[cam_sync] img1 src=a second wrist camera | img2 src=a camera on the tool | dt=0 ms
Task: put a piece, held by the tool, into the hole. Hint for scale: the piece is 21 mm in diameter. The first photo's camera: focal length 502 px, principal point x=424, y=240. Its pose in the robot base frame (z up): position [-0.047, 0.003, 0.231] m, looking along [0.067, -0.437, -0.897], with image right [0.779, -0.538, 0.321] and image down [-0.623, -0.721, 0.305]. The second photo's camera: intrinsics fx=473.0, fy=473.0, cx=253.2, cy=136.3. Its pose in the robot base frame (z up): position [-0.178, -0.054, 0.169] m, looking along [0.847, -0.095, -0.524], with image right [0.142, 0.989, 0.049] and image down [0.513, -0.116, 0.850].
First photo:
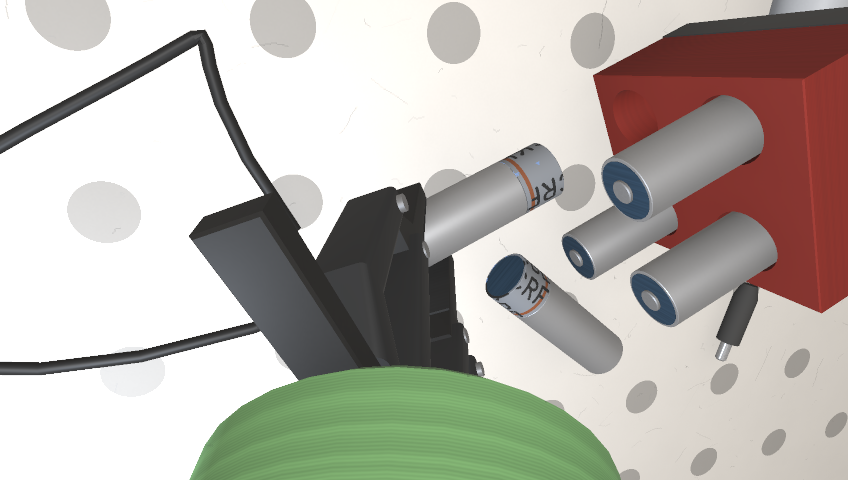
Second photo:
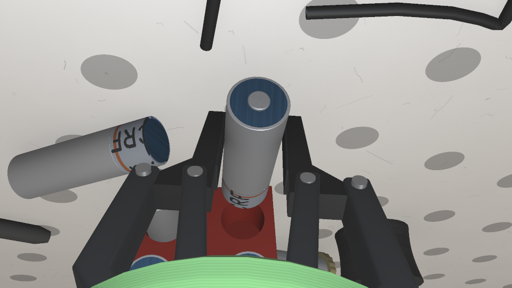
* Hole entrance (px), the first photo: x=634, y=118
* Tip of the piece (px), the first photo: x=546, y=169
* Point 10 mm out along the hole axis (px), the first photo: x=612, y=130
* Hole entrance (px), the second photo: x=242, y=218
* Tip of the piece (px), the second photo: x=244, y=187
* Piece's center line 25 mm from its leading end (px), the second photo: x=248, y=162
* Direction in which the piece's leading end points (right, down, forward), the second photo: [-0.08, 0.49, 0.87]
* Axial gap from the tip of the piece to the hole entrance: 40.6 mm
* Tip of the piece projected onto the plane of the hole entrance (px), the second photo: x=242, y=220
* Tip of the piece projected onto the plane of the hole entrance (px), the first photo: x=636, y=119

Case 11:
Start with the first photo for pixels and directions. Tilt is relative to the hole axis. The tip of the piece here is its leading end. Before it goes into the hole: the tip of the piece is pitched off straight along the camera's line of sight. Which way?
Away from the lens

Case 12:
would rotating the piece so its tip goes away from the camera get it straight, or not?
no

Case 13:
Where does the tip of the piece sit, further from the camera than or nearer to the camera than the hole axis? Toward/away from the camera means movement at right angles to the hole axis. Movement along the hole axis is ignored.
Nearer

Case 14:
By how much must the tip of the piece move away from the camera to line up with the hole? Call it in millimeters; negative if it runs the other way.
+0.9
